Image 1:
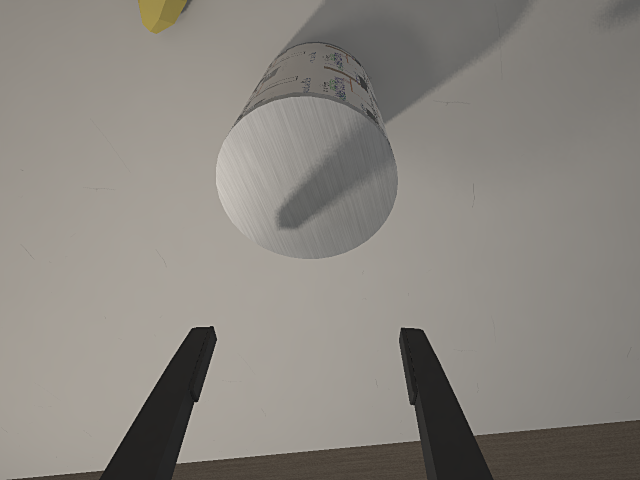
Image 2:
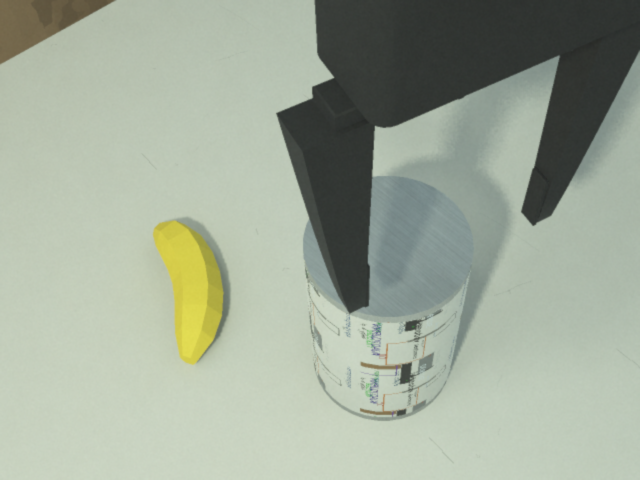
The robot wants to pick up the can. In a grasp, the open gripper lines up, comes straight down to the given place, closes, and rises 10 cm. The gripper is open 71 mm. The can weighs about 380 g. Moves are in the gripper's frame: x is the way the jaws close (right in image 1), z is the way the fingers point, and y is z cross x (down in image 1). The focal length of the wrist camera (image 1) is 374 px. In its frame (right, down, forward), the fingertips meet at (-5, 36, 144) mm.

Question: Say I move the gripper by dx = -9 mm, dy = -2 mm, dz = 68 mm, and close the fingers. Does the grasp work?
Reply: No.
